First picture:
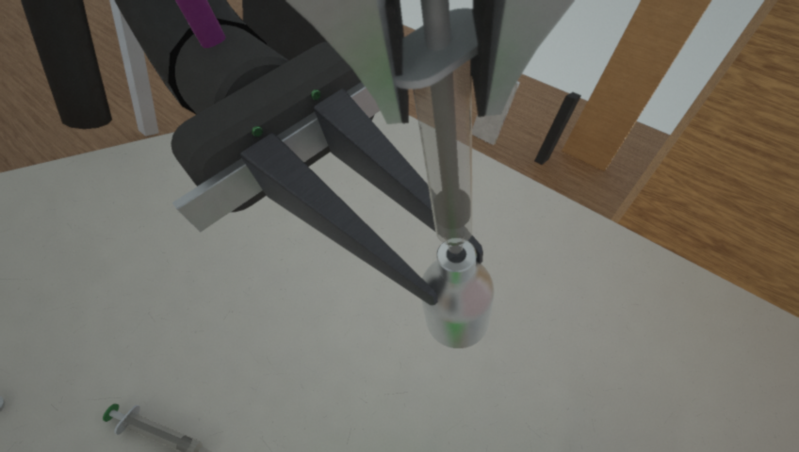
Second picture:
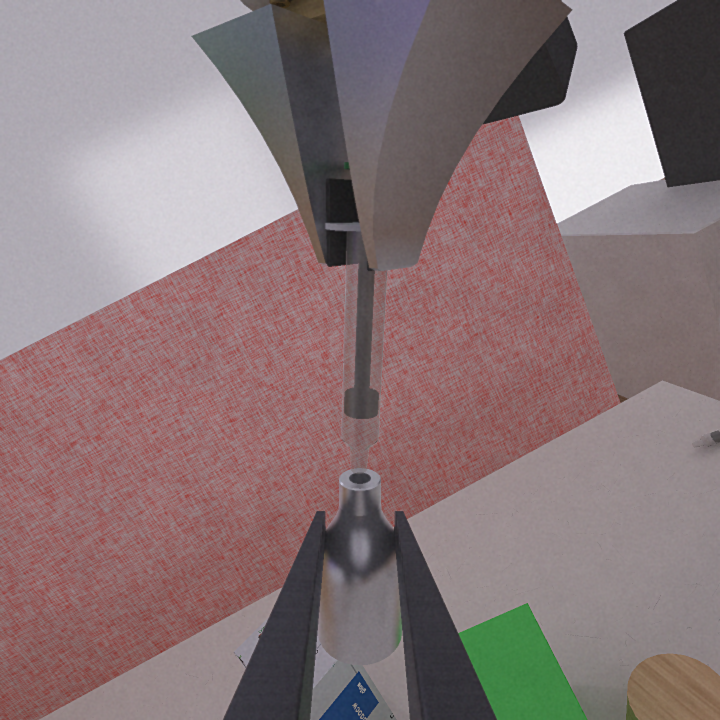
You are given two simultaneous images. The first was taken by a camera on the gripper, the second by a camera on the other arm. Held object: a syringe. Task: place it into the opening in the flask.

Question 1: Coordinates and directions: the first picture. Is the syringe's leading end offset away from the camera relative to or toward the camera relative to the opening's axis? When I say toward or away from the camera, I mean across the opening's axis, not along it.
away
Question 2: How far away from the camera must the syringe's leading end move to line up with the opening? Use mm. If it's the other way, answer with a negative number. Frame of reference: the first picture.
-0.8
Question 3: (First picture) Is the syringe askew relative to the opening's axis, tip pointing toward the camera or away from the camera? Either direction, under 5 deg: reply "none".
none
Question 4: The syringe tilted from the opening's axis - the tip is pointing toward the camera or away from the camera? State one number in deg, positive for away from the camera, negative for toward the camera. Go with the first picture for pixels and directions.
1
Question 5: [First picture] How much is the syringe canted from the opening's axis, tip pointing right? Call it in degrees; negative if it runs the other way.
2
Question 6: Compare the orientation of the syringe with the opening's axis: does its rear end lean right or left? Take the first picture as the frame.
left
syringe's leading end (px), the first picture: (455, 247)
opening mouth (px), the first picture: (456, 254)
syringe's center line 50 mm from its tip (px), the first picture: (446, 138)
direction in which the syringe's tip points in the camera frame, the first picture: [0.16, 0.53, 0.83]
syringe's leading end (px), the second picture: (358, 470)
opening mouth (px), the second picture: (359, 478)
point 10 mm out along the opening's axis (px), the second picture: (359, 449)
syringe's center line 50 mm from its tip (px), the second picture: (364, 311)
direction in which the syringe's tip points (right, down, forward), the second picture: [-0.04, 0.95, 0.31]
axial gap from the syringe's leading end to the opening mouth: 3.2 mm
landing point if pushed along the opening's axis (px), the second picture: (358, 479)
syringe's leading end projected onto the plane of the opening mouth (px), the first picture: (455, 252)
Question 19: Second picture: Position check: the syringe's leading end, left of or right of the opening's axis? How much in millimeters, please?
left, 0.4 mm
